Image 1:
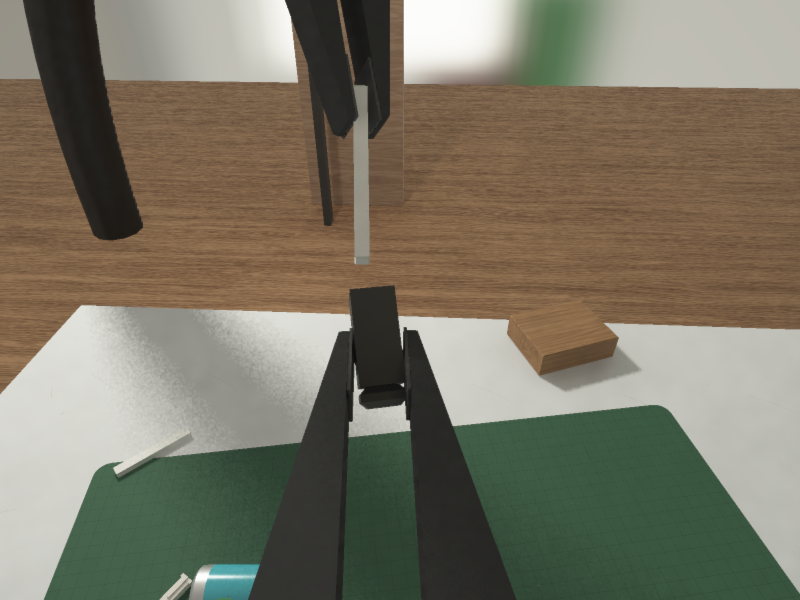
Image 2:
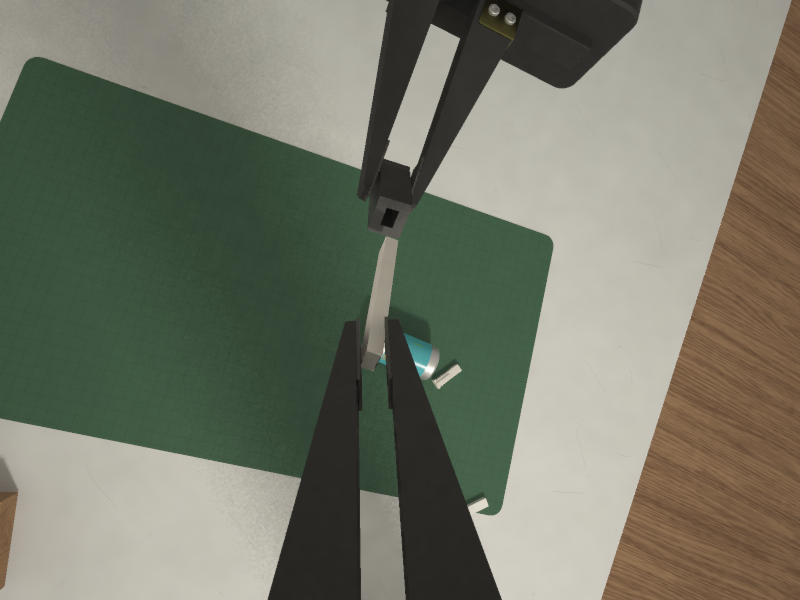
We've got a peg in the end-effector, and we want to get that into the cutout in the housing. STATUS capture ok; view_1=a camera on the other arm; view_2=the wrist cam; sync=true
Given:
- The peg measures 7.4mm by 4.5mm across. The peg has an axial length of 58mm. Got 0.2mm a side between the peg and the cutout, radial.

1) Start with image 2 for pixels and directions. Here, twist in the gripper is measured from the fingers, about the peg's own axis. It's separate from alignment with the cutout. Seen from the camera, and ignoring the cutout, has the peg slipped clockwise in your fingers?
Yes

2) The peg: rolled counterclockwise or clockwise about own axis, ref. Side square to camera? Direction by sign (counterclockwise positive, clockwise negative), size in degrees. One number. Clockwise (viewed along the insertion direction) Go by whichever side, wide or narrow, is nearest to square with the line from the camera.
-13

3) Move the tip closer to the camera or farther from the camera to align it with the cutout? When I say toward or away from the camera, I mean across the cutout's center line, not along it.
closer

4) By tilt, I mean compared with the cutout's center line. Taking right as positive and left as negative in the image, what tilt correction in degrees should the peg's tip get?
-5°

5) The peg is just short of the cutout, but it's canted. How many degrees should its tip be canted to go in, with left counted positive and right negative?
+5°

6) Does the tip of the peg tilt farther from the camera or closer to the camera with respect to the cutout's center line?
farther

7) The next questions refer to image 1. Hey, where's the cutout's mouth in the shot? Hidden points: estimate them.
[370, 293]

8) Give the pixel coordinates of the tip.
[362, 261]

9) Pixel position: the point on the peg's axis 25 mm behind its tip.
[361, 184]

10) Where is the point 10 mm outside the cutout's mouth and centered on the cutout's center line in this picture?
[366, 260]

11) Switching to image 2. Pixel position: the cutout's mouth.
[389, 218]

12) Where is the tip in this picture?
[388, 245]

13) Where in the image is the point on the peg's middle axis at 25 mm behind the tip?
[381, 288]

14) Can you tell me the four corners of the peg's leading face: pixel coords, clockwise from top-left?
[386, 235], [398, 239], [390, 255], [379, 251]

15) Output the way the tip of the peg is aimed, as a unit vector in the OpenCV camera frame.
[0.07, -0.63, 0.78]

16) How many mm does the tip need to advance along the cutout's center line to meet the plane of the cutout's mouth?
11.1 mm

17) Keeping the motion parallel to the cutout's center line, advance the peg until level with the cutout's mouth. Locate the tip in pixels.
[388, 228]

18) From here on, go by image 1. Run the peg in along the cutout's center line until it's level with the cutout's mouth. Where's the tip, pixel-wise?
[365, 296]
